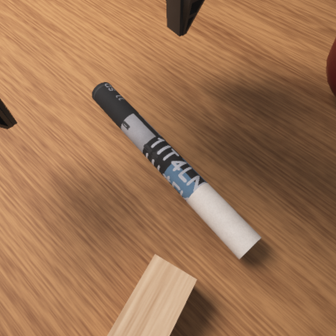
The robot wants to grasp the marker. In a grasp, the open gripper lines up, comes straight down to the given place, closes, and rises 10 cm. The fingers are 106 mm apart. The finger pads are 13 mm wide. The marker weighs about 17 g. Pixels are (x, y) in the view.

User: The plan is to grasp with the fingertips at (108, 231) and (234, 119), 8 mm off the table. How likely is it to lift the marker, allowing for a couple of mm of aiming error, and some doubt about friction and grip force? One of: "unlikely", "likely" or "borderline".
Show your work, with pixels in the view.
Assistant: Way in: clear.
The fingers overlap it by 8 mm from their tips.
Width at the pads: 16 mm
Once gripped, the pads press on it about 5° from head-on.
Weight: about 17 g
Center of mass: (164, 158), 11 mm horizontally from the middle of where it's gripped
The pads can hold that.
Answer: likely
